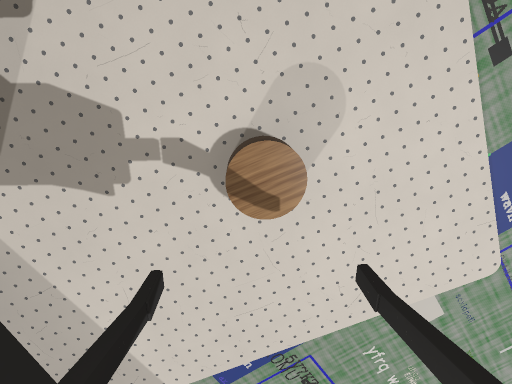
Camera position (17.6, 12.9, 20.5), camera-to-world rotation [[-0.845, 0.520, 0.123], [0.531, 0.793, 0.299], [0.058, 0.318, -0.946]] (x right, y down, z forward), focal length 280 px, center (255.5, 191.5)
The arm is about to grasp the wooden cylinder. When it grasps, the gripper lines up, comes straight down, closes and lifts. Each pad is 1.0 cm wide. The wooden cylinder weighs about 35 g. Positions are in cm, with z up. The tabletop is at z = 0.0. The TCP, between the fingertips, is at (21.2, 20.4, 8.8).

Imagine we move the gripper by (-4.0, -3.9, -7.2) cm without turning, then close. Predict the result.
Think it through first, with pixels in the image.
Open fingertips: (203, 142) and (342, 141)
Their height above the table: 1.5 cm
Way in: clear.
The fingers overlap it by 0.9 cm from their tips.
They only catch its edge, so the first finger pushes it aside.
Answer: A finger catches its edge, and pushes it aside.

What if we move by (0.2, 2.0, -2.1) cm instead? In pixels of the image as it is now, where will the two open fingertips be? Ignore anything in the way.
(190, 282) and (352, 277)

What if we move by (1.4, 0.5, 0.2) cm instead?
(144, 302) and (336, 295)

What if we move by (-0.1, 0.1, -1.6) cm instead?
(174, 261) and (347, 256)

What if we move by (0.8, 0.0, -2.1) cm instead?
(161, 262) and (329, 258)

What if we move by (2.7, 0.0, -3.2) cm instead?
(141, 267) and (297, 263)

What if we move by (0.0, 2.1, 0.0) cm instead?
(189, 307) and (372, 300)

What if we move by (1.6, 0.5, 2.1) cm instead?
(127, 335) and (347, 326)

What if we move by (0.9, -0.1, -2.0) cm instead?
(159, 262) and (327, 257)
